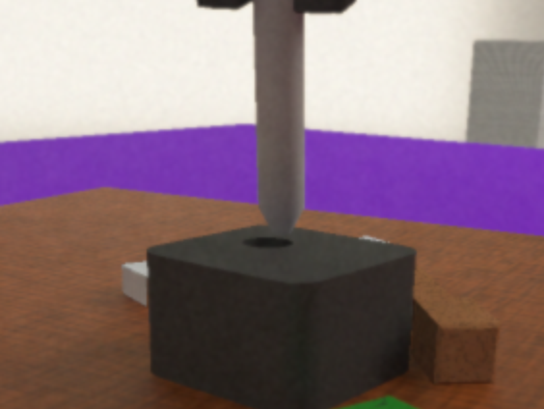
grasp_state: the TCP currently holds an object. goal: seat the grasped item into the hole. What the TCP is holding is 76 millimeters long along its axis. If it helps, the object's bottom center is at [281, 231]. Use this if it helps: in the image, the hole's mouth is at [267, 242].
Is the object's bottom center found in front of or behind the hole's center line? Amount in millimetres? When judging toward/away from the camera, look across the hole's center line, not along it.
Hard to tell from this view: somewhere between 9.0 mm in front and 1.0 mm behind. A closer look or another angle would help.
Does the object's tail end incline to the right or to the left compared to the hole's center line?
left
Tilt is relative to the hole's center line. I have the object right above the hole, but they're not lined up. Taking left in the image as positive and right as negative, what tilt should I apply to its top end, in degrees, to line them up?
-2°
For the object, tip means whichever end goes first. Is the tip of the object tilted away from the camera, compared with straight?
Yes
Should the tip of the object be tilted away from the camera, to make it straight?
No
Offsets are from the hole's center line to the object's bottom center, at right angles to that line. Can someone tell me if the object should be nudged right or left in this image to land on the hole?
It should be nudged left.
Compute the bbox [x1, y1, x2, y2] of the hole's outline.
[241, 237, 293, 247]
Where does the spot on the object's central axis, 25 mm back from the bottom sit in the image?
[280, 133]
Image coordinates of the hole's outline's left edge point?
[241, 242]
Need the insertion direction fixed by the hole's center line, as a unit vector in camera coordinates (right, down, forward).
[-0.02, 0.94, 0.33]
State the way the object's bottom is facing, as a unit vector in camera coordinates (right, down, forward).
[0.01, 0.85, 0.53]
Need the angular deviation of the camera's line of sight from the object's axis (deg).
66
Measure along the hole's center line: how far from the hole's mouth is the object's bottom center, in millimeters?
2.9 mm
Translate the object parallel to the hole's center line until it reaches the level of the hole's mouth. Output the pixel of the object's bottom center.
[281, 243]
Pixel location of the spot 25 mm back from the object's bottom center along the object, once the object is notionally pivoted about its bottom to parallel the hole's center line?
[283, 128]
